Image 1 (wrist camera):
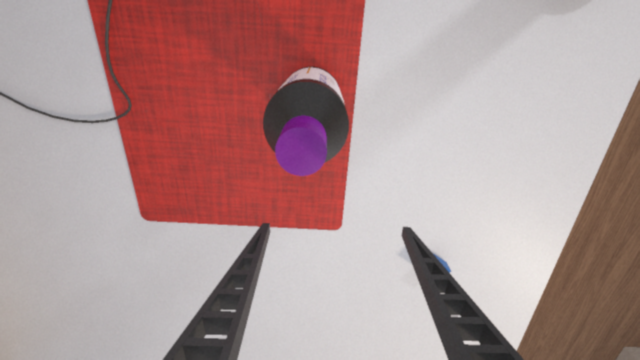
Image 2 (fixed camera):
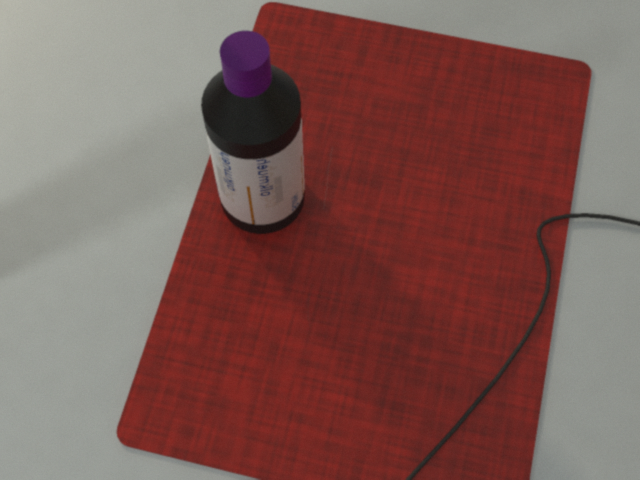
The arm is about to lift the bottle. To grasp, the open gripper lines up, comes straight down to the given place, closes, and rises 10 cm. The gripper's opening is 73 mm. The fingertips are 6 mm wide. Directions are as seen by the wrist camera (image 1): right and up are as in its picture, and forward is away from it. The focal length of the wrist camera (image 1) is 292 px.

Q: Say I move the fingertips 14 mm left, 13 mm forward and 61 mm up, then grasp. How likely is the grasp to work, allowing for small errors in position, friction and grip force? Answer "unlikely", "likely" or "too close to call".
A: too close to call

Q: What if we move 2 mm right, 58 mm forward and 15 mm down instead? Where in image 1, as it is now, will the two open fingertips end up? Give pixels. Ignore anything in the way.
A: (286, 235) and (383, 238)

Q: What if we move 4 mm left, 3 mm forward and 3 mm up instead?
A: (263, 221) and (393, 224)
